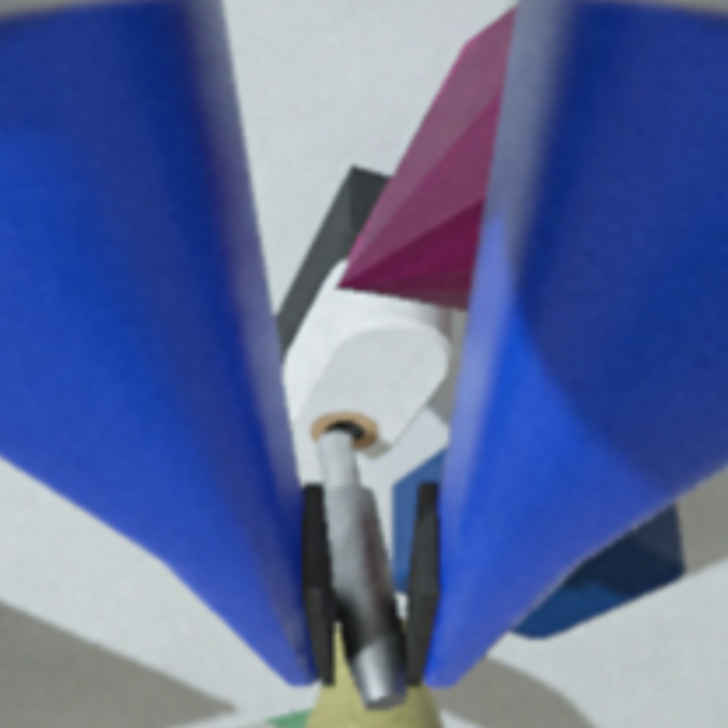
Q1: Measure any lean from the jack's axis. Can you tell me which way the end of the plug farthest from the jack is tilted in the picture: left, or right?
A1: Right

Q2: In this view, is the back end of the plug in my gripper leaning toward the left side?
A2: No

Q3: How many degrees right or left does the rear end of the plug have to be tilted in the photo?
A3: 10.2° left.

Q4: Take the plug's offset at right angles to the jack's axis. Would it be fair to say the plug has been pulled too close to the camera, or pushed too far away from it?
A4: pulled

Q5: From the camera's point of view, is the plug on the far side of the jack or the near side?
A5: The near side

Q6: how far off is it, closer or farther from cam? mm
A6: closer, 2.3 mm

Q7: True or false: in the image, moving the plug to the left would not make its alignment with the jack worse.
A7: False

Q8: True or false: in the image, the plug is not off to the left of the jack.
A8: False
